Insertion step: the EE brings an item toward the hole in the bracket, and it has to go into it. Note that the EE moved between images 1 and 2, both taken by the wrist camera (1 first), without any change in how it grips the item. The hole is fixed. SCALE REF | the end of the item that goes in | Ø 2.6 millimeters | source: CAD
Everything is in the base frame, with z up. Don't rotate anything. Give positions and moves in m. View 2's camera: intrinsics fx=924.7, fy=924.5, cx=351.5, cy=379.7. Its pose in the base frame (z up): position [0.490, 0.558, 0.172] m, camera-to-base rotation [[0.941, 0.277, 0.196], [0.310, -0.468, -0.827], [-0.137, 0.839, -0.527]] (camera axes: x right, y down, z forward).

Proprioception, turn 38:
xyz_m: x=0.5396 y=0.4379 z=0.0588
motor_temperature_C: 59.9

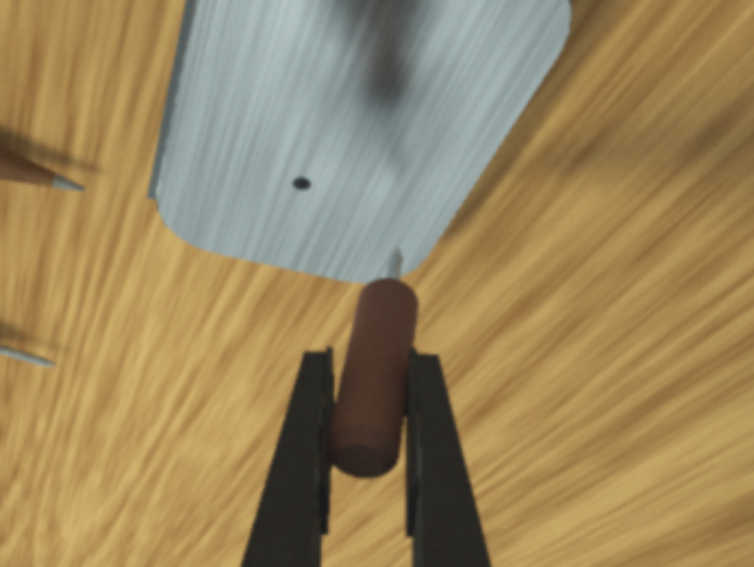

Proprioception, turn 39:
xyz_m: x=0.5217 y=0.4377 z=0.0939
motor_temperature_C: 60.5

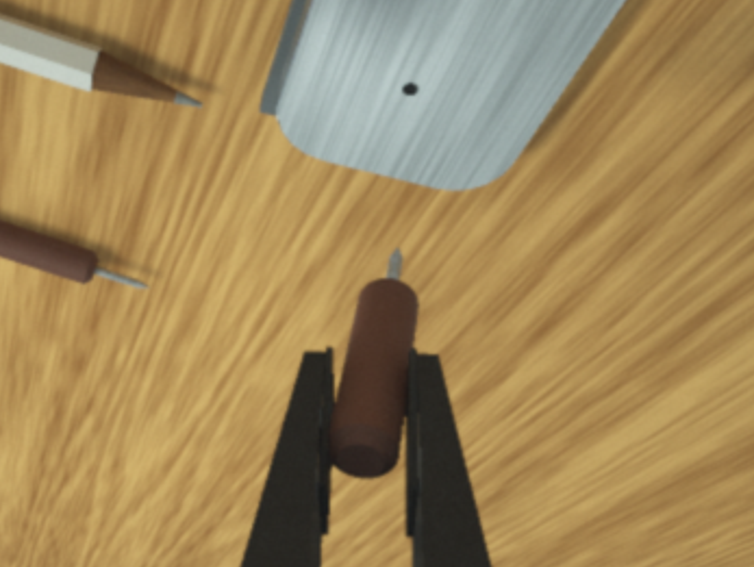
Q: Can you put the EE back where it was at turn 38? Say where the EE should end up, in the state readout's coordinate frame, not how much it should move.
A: x=0.5396 y=0.4379 z=0.0588
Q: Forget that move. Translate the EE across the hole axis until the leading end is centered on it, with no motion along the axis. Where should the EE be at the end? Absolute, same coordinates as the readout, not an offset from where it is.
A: x=0.5235 y=0.4400 z=0.0937
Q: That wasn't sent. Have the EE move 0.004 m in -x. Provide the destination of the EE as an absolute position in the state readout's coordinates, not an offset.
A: x=0.5177 y=0.4377 z=0.0939
